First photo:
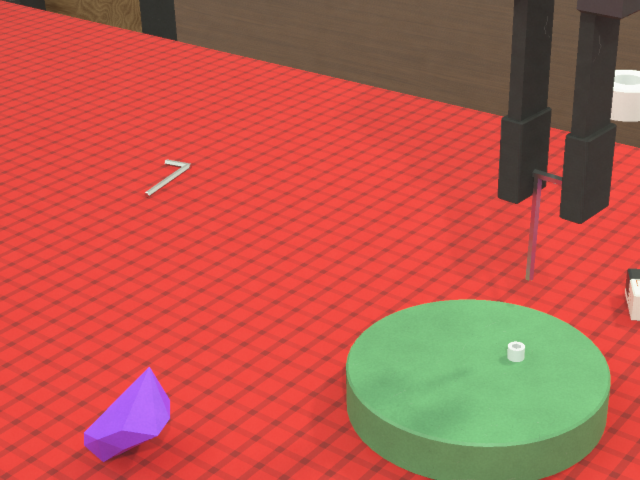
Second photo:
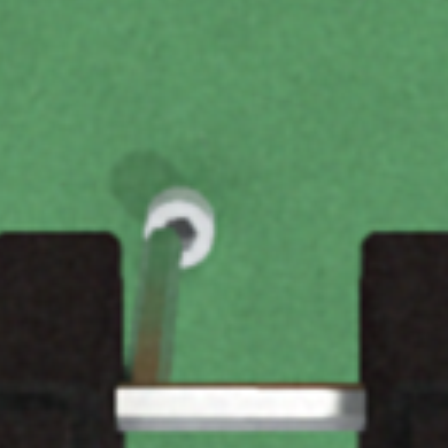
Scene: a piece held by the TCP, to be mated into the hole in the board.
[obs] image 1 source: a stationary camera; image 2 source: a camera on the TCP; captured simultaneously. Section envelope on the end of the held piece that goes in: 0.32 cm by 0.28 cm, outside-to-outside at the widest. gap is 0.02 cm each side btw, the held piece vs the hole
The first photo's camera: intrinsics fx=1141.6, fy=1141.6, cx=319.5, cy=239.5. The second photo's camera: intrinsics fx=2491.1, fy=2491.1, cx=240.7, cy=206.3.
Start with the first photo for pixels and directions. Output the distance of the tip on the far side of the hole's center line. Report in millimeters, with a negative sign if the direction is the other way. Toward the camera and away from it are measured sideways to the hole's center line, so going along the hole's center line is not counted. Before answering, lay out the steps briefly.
The first photo: tip at x=529, y=278, hole at x=516, y=346
The second photo: tip at x=163, y=243, hole at x=178, y=234
Let g be the gap along the axis, d the offset away from the first photo's camera, and s the offset to the right in the first photo
s ≈ 3.0 mm
In the first photo it looks 24.5 mm out along the axis: 0.85 g + 0.53 d = 24.5
In the second photo it looks 0.9 mm out along the axis: 0.29 g - 0.77 d - 0.56 s = 0.9
Solving: g = 25.0 mm, d = 6.1 mm
Answer: 6.1
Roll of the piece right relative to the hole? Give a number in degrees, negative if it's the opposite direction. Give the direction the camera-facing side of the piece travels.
-1
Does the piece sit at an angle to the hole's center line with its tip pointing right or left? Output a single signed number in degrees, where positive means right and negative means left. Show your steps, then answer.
Tip at x=529, y=278
30 mm back along its center line: x=536, y=202
If it were straight, that would be at x=534, y=203
The difference has a component of 1.6 px right
At about 2.91 px/mm, that's 1.6 / 2.91 = 0.5 mm
Its rear end leans asin(0.5 / 30) = 1° that way, so its tip points left
Answer: -1
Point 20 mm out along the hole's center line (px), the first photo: x=519, y=299
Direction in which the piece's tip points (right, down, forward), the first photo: [0.00, 0.90, 0.43]
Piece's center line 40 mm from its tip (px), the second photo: x=144, y=403
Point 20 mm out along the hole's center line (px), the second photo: x=172, y=304
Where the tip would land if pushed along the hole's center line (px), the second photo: x=171, y=162
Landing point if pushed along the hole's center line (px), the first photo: x=525, y=338
